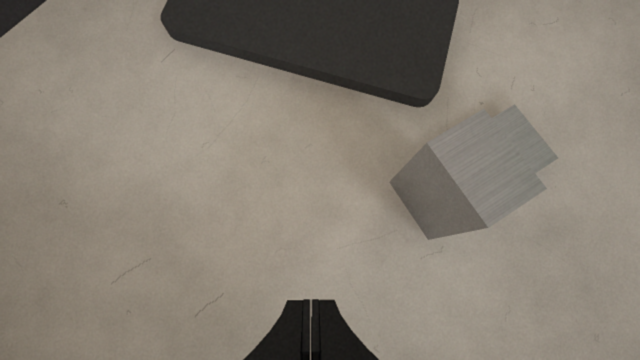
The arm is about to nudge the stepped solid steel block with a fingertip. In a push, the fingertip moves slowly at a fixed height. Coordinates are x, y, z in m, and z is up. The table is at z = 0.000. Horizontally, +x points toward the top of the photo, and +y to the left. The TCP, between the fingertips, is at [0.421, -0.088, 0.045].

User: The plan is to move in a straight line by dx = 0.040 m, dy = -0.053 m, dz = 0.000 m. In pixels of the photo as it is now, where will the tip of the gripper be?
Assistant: [460, 191]

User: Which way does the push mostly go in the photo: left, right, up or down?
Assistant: right

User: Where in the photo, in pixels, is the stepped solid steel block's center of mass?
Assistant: [463, 176]

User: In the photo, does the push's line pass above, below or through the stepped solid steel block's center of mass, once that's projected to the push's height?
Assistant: Through it

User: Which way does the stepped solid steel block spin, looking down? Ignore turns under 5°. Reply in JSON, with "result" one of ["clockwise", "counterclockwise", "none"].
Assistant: {"result": "none"}
